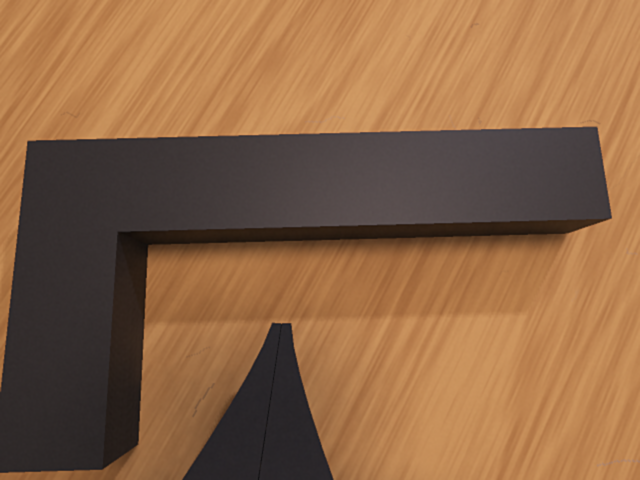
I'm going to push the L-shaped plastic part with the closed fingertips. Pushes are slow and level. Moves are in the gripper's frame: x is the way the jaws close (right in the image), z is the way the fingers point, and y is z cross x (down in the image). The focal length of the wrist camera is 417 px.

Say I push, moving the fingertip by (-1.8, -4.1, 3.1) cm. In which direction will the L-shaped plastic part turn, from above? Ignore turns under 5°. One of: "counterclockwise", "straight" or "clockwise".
straight
